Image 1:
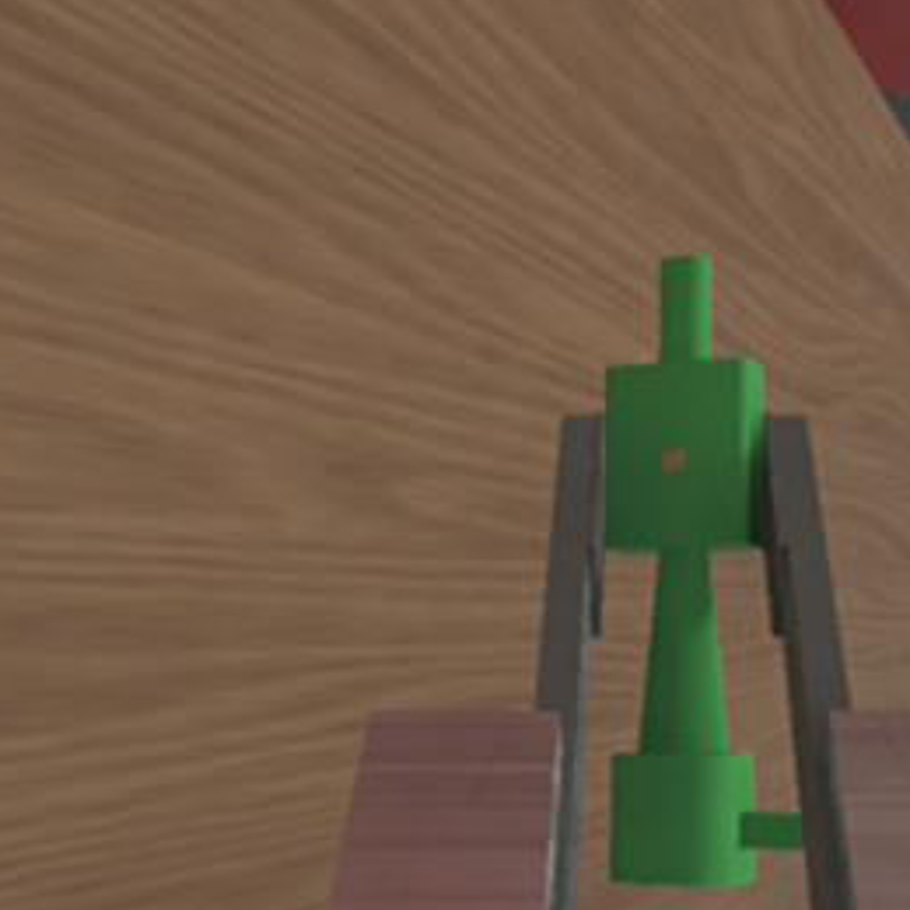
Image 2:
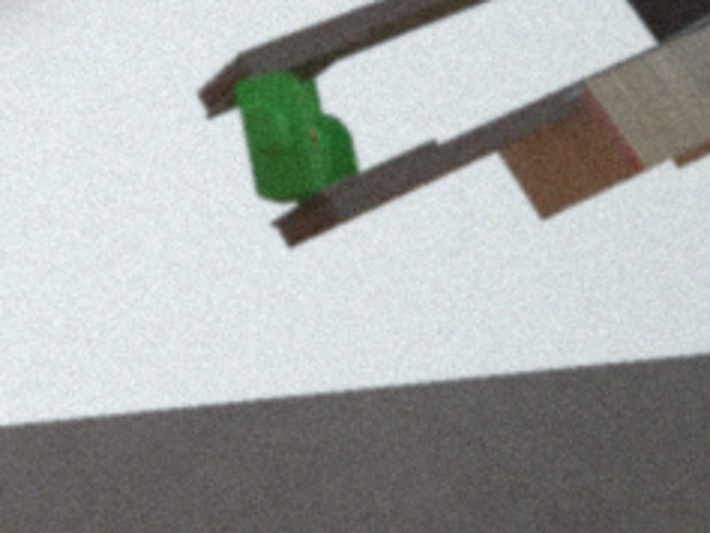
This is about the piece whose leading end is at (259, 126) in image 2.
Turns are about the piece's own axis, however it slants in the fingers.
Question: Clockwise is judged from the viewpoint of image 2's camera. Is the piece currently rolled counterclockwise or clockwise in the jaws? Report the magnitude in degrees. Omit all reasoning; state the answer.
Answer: clockwise, 19°
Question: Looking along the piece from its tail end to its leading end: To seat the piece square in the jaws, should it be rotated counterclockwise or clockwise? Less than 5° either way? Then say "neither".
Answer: clockwise
